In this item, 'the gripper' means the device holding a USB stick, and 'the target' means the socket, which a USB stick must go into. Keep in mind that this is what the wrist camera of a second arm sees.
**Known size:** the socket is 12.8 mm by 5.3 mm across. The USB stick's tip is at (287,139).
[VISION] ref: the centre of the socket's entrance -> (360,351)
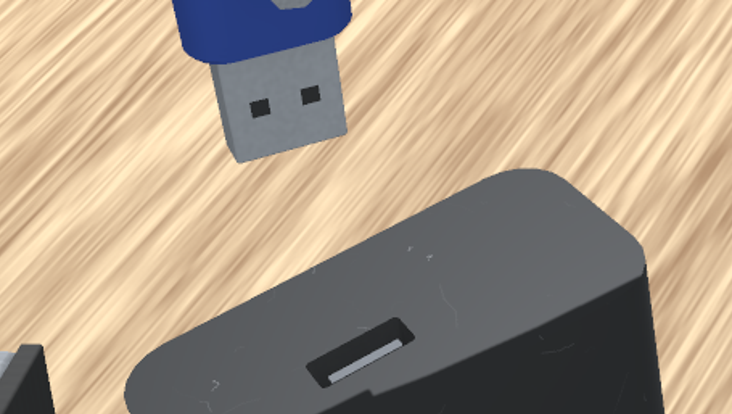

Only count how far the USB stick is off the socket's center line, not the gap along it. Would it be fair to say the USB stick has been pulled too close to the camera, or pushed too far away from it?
pushed
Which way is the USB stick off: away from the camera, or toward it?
away
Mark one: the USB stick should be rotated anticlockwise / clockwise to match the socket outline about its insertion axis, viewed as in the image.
anticlockwise
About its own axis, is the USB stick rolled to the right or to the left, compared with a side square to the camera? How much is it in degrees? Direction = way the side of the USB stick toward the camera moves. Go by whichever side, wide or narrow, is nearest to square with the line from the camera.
Right, 12°
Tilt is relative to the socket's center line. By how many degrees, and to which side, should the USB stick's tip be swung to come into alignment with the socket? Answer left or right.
8 degrees, right
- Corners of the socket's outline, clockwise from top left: (303,365), (396,315), (417,338), (322,389)
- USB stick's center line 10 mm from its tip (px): (271,53)
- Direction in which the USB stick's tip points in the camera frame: [0.05, 0.73, 0.68]
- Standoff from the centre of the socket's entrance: 29.3 mm
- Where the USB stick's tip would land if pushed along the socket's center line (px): (356,339)
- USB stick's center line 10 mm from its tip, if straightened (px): (258,57)
